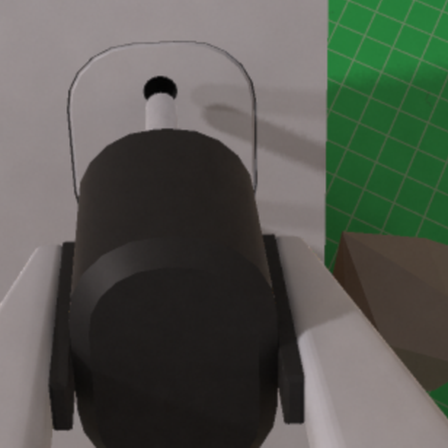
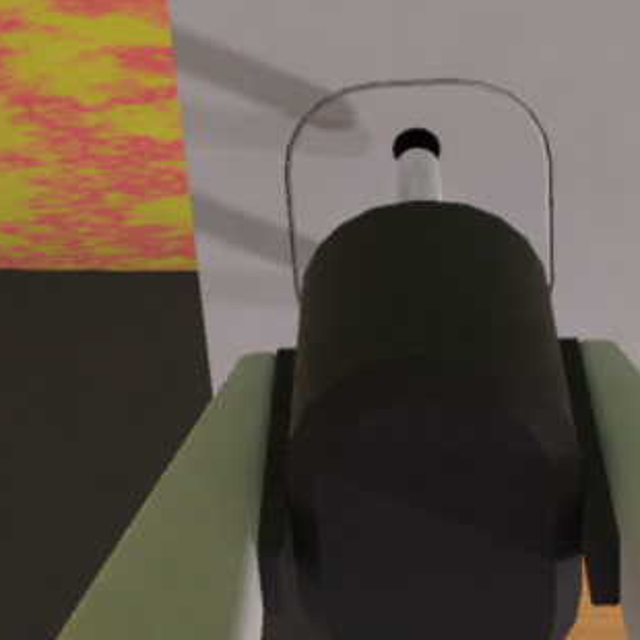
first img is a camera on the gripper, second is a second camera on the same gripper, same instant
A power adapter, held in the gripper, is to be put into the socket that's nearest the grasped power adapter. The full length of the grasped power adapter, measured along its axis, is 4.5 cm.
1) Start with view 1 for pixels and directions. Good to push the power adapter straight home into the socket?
Yes. It's lined up and straight, so guide it straight in.
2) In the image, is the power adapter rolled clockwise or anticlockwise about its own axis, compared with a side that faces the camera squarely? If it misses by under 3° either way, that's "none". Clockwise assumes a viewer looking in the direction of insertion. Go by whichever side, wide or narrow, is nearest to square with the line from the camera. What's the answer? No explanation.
none
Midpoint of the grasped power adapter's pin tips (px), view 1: [163, 162]
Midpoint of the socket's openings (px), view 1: [163, 147]
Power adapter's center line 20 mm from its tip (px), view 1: [168, 241]
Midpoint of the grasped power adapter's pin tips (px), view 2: [421, 245]
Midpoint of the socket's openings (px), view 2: [420, 228]
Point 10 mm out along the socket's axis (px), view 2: [423, 278]
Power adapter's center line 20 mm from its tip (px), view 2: [427, 358]
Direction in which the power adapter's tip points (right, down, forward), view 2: [0.04, -0.39, 0.92]
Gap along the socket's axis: 3.9 mm
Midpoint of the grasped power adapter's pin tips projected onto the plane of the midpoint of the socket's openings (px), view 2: [420, 226]
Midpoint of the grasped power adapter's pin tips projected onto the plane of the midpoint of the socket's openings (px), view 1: [163, 148]
